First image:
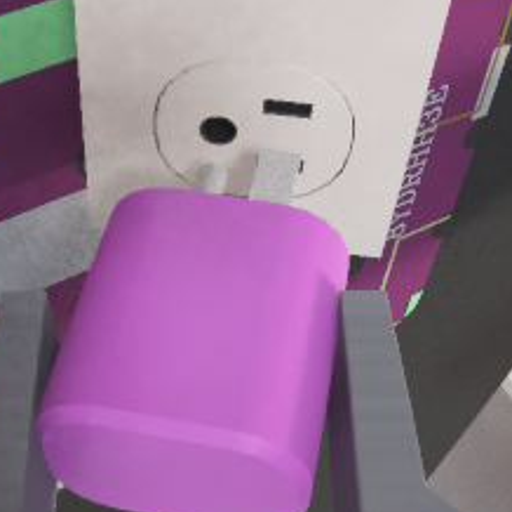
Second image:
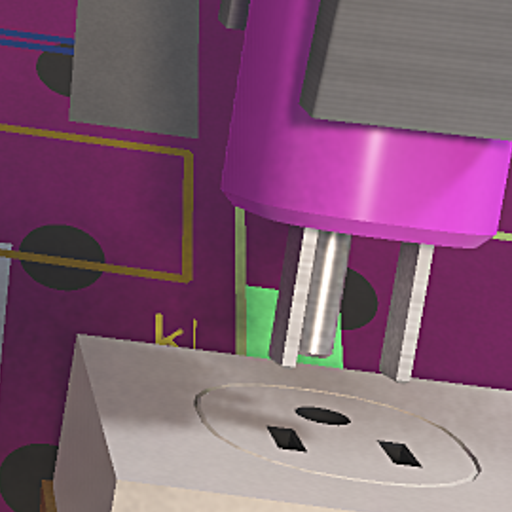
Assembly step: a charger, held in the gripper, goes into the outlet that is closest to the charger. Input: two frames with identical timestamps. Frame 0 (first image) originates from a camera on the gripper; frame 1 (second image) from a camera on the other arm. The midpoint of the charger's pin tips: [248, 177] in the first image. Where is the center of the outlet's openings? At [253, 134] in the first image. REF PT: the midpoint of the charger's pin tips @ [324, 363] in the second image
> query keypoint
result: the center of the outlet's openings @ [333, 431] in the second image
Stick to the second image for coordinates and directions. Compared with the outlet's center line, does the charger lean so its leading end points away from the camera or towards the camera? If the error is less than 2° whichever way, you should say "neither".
Towards

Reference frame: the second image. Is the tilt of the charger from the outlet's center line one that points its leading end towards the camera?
Yes

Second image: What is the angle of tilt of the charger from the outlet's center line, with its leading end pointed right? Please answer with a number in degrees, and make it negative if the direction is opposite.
2

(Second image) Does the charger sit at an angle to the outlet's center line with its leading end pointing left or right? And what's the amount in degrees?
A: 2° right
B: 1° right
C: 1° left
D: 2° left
A

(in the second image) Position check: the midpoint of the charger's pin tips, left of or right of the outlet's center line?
Left

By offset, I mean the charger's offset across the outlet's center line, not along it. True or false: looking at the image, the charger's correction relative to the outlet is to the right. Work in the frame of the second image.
True
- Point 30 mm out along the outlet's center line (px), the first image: [240, 270]
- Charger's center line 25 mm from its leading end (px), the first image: [217, 292]
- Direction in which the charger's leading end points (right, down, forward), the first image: [0.20, -0.82, 0.53]
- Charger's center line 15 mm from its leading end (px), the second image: [346, 233]
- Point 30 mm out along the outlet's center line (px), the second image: [385, 176]
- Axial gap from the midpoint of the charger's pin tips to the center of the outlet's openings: 7.9 mm
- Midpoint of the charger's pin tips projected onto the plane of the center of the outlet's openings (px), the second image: [311, 428]
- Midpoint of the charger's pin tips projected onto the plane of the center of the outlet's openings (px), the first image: [251, 145]
